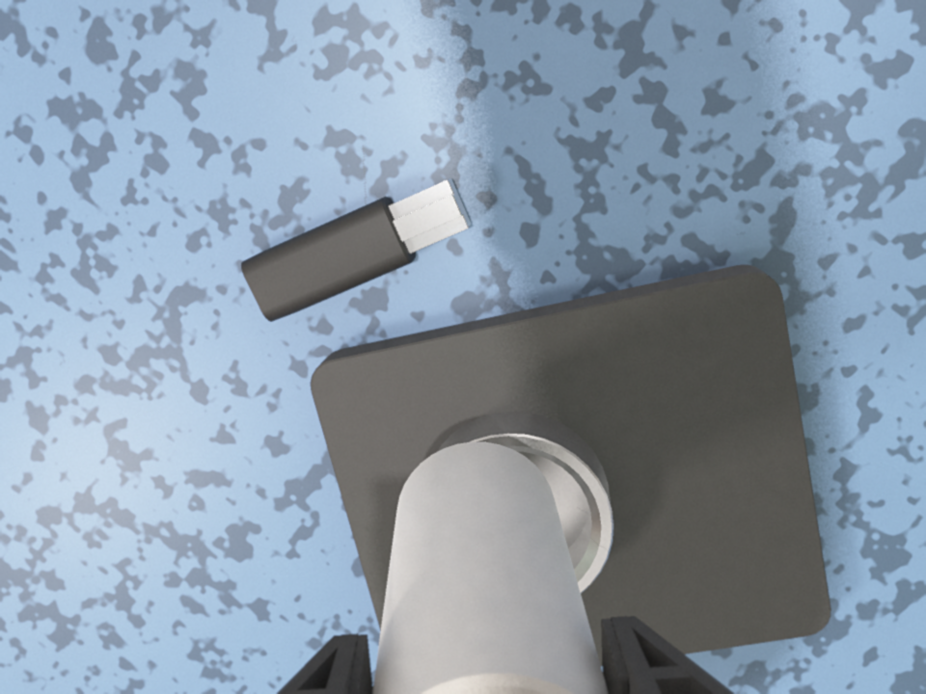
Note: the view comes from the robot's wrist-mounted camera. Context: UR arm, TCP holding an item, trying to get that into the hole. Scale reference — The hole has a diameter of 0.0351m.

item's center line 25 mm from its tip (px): (480, 576)
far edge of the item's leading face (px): (466, 587)
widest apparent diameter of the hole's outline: 157 px
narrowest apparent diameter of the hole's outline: 142 px
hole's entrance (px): (512, 527)
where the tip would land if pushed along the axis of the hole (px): (480, 496)
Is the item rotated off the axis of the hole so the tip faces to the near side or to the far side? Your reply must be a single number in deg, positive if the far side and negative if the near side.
1
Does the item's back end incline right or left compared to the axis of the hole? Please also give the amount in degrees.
7 degrees right
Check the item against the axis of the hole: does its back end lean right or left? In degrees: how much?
7 degrees right
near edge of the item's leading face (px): (486, 442)
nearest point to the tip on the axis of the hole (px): (510, 549)
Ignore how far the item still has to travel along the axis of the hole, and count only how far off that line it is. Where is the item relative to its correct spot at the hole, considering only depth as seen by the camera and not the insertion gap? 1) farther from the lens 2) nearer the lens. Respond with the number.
2
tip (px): (476, 516)
